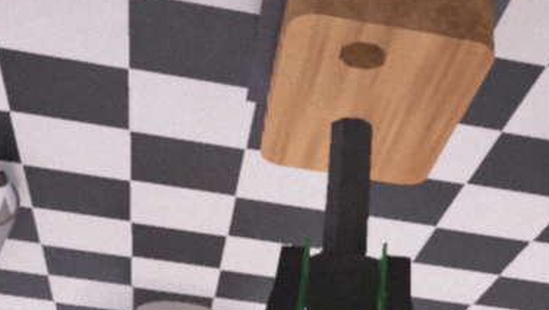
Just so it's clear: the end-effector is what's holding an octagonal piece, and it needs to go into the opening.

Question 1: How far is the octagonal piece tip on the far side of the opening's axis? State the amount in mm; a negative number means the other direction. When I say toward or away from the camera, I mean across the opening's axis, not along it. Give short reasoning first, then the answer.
Leading end at x=351, y=128, opening at x=363, y=56
Gap along the axis ≈ 10.8 mm
Pushed straight in, it lands at x=356, y=71
Its miss has a component of 15.9 px away from the camera
Scale that way ≈ 3.42 px/mm
Offset = 15.9 / 3.42 = 4.6 mm
Answer: +4.6
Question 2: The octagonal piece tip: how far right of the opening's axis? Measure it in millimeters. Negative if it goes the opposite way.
-0.8
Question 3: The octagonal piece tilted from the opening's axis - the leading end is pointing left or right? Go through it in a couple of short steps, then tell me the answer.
Leading end at x=351, y=128
20 mm back along its center line: x=344, y=244
If it were straight, that would be at x=341, y=244
The difference has a component of 3.6 px right
At about 6.75 px/mm, that's 3.6 / 6.75 = 0.5 mm
Its back end leans asin(0.5 / 20) = 1° that way, so its leading end points left
Answer: Left
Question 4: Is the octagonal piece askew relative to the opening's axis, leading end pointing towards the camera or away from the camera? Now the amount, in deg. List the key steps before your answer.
If it were straight, the octagonal piece would be seen about 60° from end-on
It's seen about 60° from end-on
Its back end leans 60 - 60 = 0°
Answer: 0°
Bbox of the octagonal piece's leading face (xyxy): [330, 117, 372, 138]
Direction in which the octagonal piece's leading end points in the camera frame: [0.04, -0.86, 0.52]
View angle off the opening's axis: 56°
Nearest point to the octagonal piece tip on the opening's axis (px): x=358, y=113
